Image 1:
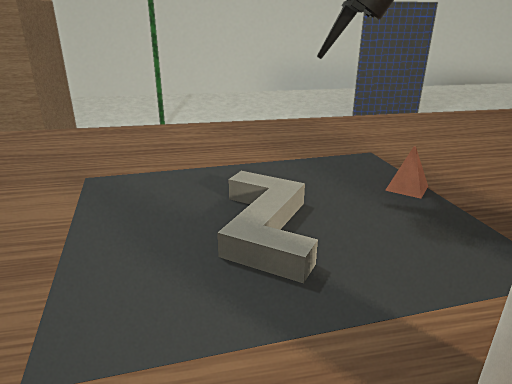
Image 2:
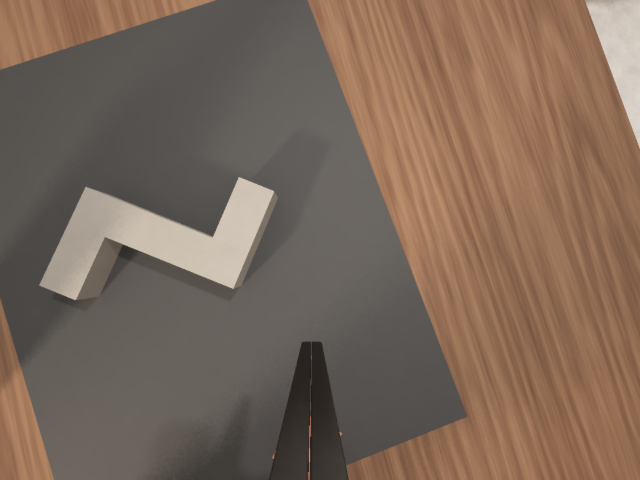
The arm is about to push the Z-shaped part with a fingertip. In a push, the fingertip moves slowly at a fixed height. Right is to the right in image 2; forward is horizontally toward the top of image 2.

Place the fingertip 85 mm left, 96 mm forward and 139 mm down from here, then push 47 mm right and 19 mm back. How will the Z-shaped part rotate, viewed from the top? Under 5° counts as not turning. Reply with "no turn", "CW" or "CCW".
CW
